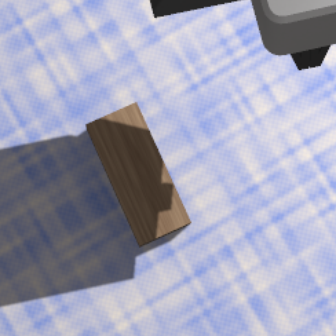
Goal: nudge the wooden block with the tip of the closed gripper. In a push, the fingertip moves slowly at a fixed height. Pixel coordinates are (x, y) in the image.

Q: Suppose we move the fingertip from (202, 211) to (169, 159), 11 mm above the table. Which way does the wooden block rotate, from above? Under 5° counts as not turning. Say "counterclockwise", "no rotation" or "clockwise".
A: no rotation
